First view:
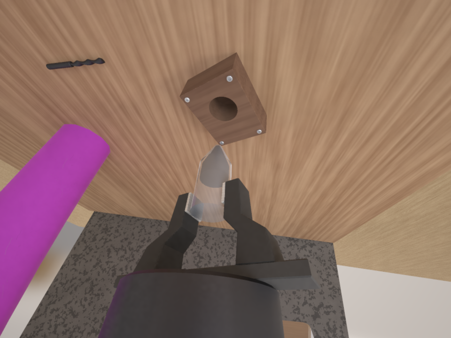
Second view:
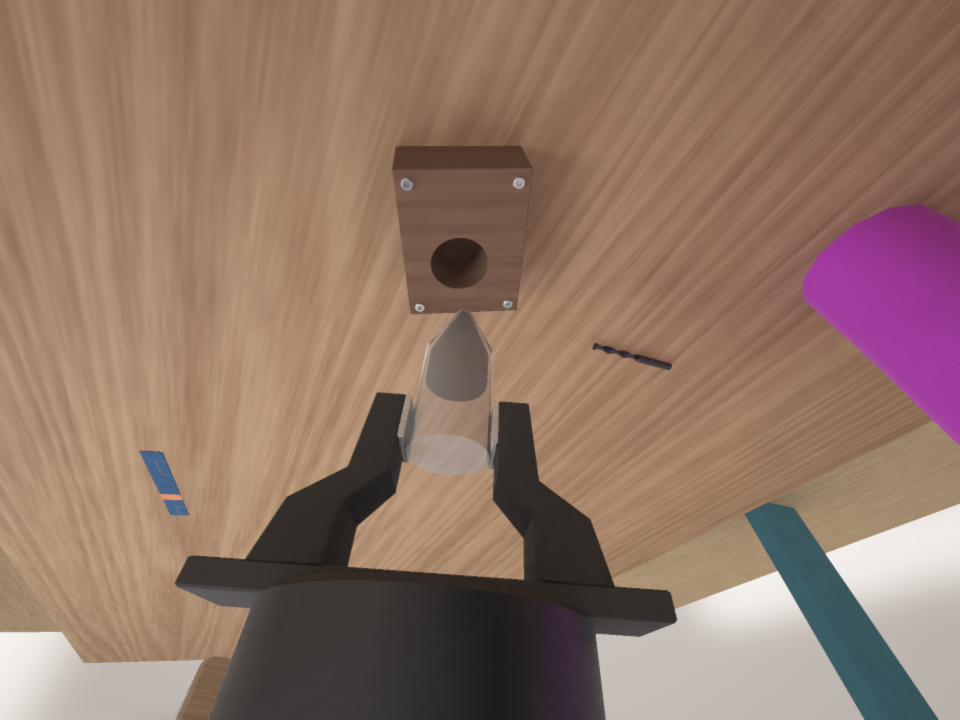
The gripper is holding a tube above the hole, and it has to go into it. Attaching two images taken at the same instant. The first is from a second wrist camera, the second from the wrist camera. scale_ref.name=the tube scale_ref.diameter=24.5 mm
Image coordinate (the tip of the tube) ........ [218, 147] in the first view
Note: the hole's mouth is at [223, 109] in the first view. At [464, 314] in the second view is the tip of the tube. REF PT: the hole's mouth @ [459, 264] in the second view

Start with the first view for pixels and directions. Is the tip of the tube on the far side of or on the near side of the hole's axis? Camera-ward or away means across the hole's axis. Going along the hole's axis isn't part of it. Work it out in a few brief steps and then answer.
The first view: tip at [218, 147], hole at [223, 109]
The second view: tip at [464, 314], hole at [459, 264]
Let g be the gap along the axis, d the offset away from the first view's camera, and s the offset to the right in the first view
s ≈ 3.6 mm
In the first view it looks 30.1 mm out along the axis: 0.62 g + 0.78 d - 0.01 s = 30.1
In the second view it looks 19.5 mm out along the axis: 0.52 g - 0.58 d - 0.63 s = 19.5
Solving: g = 45.0 mm, d = 2.8 mm
=> far side
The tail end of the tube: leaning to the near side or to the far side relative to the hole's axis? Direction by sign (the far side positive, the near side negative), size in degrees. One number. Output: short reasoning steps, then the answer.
If it were straight, the tube would be seen about 50° from end-on
It's seen about 42° from end-on
Its tail end leans 50 - 42 = 8° to the near side, so its tip points to the far side
=> -8
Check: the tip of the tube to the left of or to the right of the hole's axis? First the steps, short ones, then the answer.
Tip at [218, 147], hole at [223, 109]
Gap along the axis ≈ 44.9 mm
Pushed straight in, it lands at [226, 112]
Its miss has a component of 3.7 px right
Scale that way ≈ 1.03 px/mm
Offset = 3.7 / 1.03 = 3.6 mm
=> right
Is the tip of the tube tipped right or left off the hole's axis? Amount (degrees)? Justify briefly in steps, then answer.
Tip at [218, 147]
50 mm back along its center line: [211, 197]
If it were straight, that would be at [205, 200]
The difference has a component of 5.4 px right
At about 1.48 px/mm, that's 5.4 / 1.48 = 3.6 mm
Its tail end leans asin(3.6 / 50) = 4° that way, so its tip points left
=> left, 4°
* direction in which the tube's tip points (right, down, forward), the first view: [0.05, -0.74, 0.67]
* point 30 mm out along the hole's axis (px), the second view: [463, 301]
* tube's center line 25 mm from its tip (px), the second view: [459, 361]
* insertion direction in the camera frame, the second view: [-0.10, -0.70, 0.70]
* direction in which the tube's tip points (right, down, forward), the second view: [0.05, -0.74, 0.67]
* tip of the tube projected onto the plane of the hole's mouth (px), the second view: [458, 256]
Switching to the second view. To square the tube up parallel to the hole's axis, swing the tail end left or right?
right
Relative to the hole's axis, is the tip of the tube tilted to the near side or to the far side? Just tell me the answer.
near side
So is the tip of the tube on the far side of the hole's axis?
no
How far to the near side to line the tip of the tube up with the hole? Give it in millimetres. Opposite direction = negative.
-4.6
